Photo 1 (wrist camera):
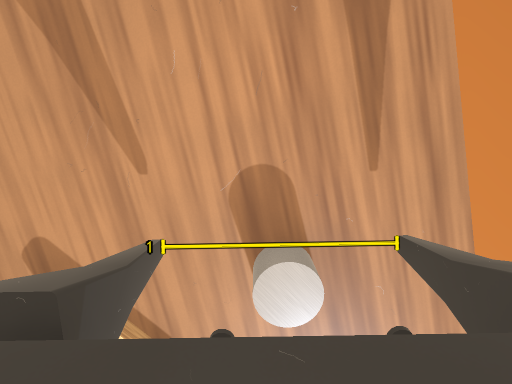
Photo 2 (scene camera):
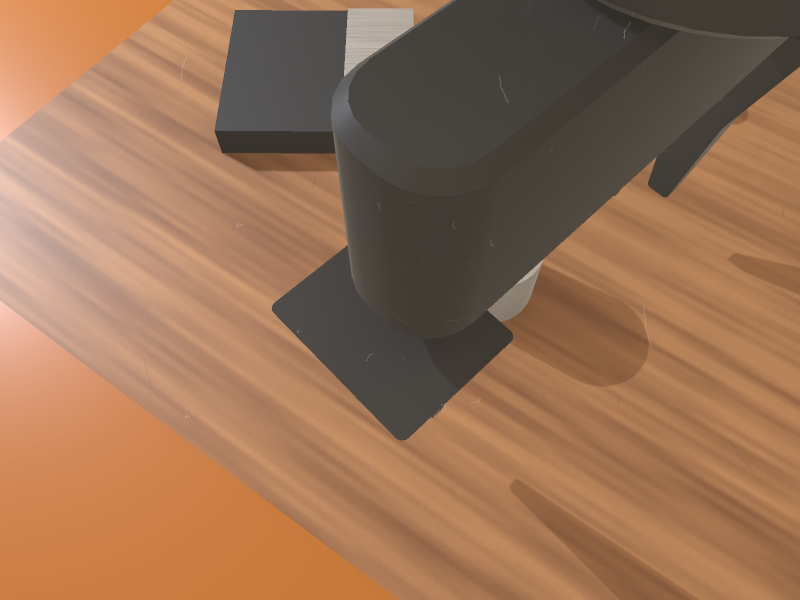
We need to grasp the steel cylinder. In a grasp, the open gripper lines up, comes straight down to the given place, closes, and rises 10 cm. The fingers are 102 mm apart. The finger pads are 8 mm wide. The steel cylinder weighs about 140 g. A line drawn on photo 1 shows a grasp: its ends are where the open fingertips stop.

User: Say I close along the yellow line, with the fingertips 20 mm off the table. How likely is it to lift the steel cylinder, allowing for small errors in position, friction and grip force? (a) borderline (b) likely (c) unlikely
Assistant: c
